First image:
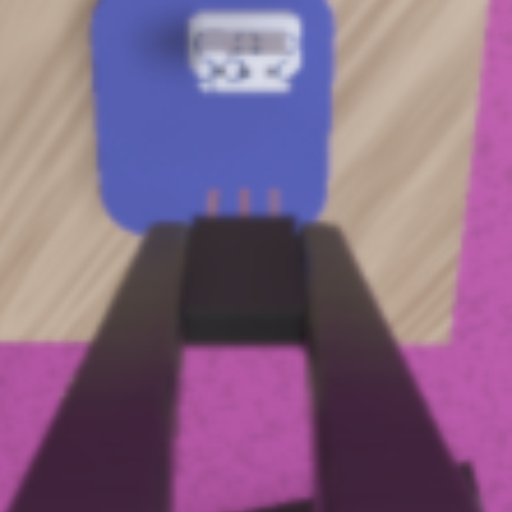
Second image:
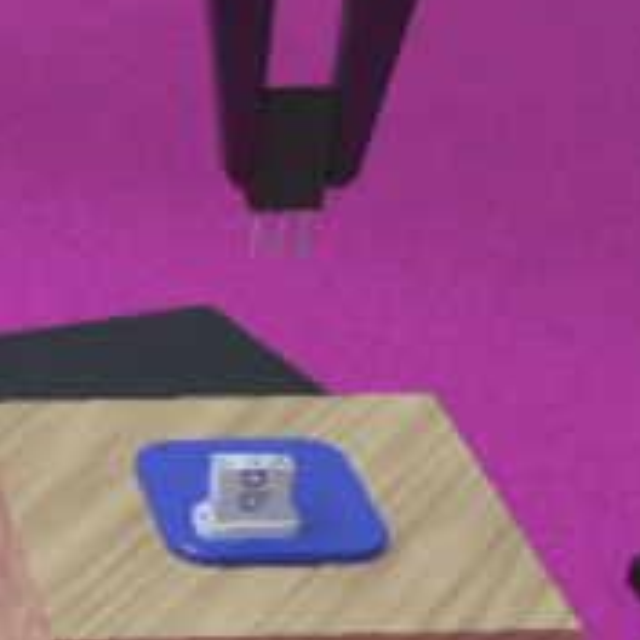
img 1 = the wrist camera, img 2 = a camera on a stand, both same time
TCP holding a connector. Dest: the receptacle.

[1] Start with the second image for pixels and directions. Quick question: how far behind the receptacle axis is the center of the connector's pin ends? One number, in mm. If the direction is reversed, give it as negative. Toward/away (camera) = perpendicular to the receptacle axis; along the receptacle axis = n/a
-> 0.0

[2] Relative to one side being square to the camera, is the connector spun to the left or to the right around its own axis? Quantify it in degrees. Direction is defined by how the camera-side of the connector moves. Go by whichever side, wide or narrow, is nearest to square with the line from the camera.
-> Unclear from this view: somewhere between 13° left and 20° right. A closer look or another angle would help.
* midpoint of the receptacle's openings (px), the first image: [244, 72]
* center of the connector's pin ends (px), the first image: [243, 192]
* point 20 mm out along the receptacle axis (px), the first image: [244, 136]
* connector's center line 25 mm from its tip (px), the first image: [244, 319]
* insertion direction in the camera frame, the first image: [-0.04, -0.53, 0.85]
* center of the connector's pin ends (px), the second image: [277, 260]
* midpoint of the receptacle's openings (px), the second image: [253, 461]
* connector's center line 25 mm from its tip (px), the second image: [295, 103]
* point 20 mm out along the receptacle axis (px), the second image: [267, 345]
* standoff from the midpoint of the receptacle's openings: 34.3 mm
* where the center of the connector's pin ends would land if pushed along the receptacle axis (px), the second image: [253, 461]
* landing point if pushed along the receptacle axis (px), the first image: [244, 72]

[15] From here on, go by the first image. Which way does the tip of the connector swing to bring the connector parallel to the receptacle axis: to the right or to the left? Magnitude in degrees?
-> 0°
